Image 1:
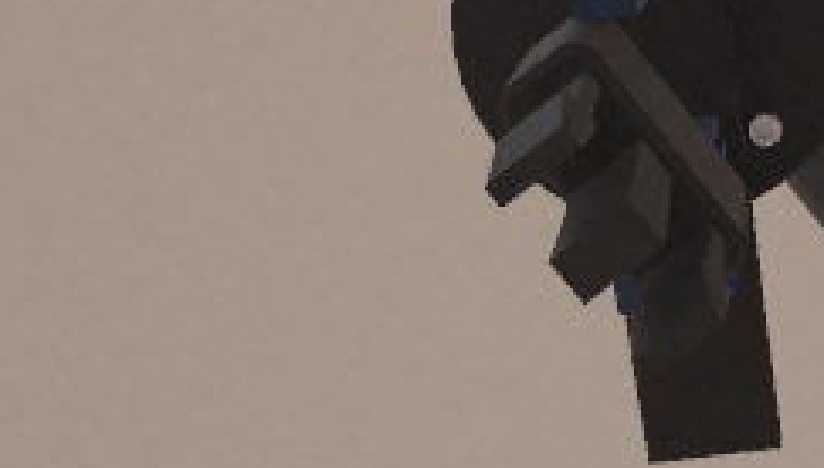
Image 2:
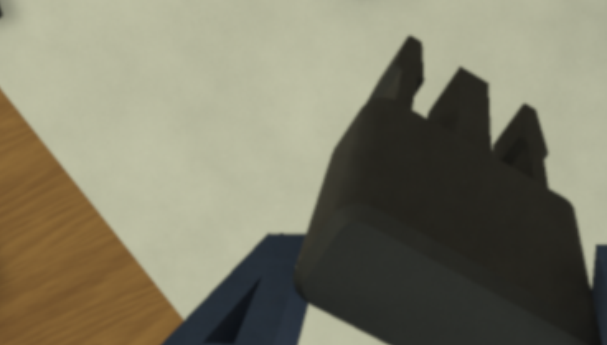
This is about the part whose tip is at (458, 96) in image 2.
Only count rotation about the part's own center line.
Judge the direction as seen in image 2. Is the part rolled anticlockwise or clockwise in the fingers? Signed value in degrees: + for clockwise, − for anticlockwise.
31
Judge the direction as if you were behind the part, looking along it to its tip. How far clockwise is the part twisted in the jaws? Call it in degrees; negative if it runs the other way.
31
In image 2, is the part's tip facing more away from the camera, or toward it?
Away
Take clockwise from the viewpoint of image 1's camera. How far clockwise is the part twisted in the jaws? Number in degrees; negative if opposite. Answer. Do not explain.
-31
